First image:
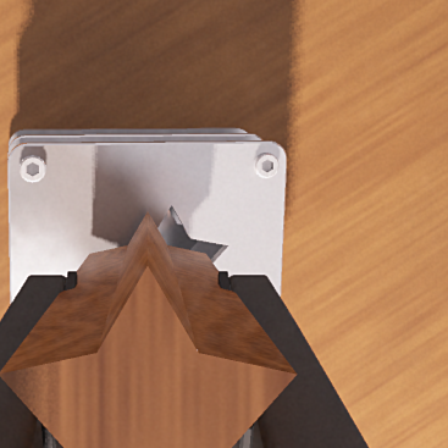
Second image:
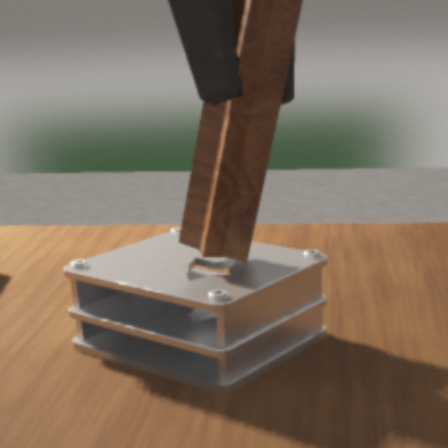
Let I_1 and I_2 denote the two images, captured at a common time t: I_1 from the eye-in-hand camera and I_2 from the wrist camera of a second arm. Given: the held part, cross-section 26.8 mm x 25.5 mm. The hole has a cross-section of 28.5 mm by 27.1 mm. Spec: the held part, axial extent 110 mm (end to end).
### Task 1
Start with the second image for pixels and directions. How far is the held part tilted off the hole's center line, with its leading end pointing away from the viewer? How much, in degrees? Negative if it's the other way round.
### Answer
-1
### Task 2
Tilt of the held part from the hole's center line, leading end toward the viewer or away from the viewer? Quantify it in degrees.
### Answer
1 degree toward
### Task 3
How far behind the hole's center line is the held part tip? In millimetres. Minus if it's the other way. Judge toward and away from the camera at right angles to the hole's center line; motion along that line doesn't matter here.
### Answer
4.7
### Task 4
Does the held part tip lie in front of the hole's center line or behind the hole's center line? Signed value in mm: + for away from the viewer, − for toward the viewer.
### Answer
4.7
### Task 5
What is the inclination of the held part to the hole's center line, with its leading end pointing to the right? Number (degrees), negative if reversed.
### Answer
-14
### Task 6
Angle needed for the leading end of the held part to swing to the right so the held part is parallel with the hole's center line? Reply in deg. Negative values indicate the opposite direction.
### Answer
14
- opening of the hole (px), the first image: (170, 266)
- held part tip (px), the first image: (147, 272)
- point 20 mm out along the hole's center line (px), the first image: (189, 292)
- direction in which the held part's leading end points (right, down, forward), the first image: [0.00, 0.00, 1.00]
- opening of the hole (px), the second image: (205, 268)
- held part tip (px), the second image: (216, 250)
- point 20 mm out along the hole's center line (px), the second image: (202, 212)
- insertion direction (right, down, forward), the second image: [0.03, 0.90, 0.43]
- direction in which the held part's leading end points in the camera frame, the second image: [-0.20, 0.90, 0.39]
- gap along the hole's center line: 5.0 mm
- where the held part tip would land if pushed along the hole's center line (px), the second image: (217, 264)
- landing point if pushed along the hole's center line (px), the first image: (144, 266)
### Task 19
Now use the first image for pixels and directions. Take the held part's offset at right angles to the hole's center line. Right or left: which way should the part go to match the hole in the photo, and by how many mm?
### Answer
Right, 6.4 mm
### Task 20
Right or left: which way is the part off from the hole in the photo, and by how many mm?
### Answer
Left, 6.4 mm
